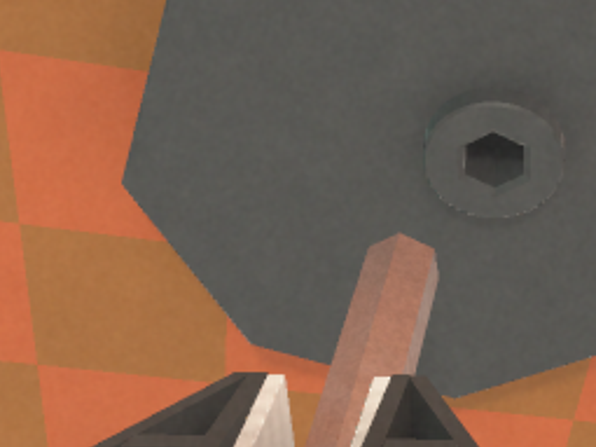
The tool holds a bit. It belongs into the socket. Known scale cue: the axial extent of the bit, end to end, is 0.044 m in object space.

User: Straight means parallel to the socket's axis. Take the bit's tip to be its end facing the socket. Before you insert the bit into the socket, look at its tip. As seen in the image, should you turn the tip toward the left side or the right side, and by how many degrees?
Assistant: The left side, 6 degrees
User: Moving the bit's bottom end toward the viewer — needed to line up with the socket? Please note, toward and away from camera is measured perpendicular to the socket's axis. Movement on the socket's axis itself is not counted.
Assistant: no
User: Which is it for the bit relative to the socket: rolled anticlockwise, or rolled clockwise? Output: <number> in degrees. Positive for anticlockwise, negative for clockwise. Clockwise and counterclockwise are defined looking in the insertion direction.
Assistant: 3
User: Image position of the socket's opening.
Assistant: (494, 164)
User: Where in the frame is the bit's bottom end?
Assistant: (404, 259)
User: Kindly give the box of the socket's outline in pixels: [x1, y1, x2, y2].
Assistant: [463, 137, 524, 190]
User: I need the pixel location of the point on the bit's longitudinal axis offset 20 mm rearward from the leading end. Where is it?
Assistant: (364, 401)
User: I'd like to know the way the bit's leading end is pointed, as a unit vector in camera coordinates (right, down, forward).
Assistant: [0.06, -0.65, 0.75]
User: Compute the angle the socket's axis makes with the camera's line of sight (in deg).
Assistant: 36°
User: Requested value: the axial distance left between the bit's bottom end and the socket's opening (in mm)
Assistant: 26.6 mm
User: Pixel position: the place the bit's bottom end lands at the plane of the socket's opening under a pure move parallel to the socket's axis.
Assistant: (421, 117)
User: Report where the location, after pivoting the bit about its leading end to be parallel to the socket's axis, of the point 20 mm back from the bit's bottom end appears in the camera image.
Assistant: (388, 399)
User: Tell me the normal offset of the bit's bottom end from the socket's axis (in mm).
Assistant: 11.0 mm
